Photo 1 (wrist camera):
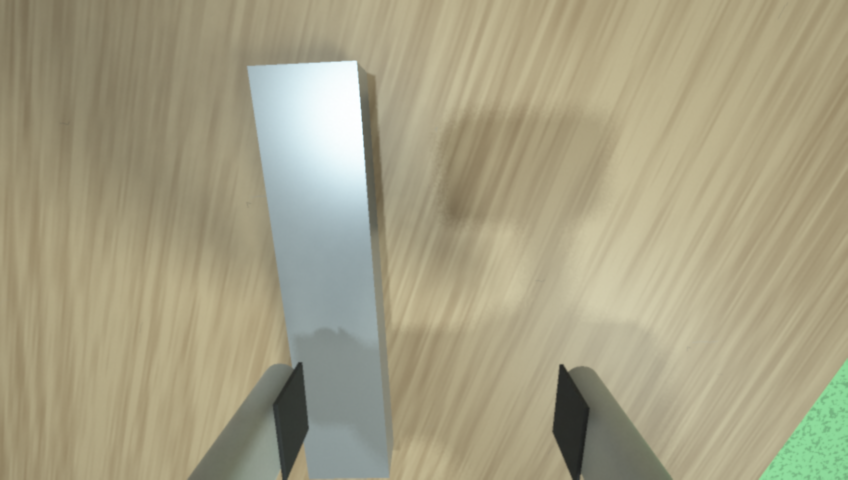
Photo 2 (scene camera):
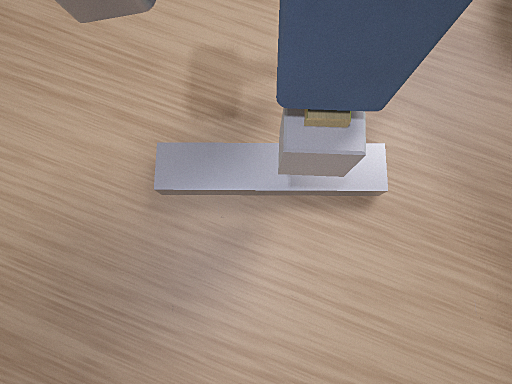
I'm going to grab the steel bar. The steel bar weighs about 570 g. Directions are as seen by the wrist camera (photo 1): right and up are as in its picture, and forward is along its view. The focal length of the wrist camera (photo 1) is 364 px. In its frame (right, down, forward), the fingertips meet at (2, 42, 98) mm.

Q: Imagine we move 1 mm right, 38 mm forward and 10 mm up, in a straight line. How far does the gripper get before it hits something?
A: About 26 mm
